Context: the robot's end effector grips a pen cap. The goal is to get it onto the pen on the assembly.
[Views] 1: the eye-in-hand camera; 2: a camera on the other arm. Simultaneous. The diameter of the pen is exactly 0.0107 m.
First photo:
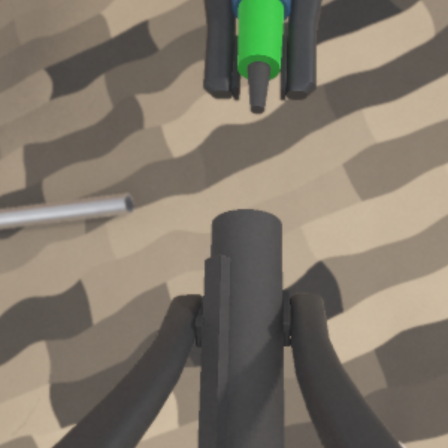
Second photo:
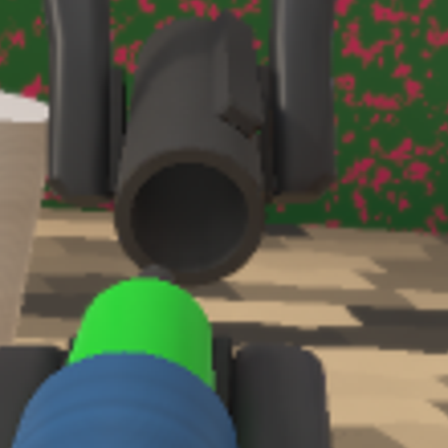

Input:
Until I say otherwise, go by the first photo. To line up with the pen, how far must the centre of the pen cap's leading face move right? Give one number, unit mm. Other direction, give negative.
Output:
1
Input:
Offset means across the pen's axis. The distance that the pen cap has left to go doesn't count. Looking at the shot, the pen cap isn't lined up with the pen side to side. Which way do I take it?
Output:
Right
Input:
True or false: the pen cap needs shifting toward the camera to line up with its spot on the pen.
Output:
True
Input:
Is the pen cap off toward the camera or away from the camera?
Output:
away from the camera
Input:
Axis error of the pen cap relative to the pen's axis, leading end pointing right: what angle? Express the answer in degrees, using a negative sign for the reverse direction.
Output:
-2
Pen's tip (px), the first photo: (257, 110)
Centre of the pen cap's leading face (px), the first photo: (246, 223)
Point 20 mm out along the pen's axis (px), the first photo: (254, 193)
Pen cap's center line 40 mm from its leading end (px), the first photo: (244, 420)
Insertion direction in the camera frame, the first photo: [0.03, -0.95, 0.30]
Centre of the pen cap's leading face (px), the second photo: (189, 218)
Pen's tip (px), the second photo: (155, 284)
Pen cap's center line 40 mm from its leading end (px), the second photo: (192, 95)
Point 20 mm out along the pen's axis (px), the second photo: (169, 201)
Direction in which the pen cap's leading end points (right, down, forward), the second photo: [0.00, 0.35, -0.94]
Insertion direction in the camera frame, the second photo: [-0.03, 0.31, -0.95]
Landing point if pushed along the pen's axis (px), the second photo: (176, 324)
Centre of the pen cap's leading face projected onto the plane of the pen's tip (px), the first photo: (251, 118)
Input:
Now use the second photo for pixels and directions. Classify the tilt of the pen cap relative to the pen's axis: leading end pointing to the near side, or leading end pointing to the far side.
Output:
Far side
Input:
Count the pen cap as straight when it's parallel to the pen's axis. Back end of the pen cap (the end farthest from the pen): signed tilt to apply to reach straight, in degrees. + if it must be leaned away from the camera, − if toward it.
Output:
2°
